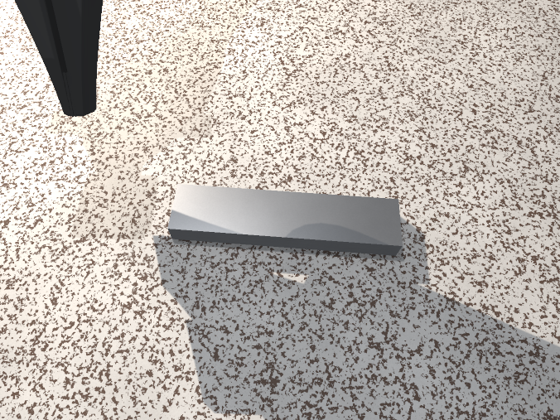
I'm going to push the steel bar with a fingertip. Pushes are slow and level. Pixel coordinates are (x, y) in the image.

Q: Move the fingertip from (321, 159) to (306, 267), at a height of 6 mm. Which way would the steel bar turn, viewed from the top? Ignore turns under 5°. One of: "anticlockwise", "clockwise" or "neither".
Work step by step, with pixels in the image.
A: In the image, it goes mostly down.
The center of mass is at (284, 219).
The push's line passes right of the center of mass.
Pushing down, right of the center of mass, turns it clockwise.
Answer: clockwise
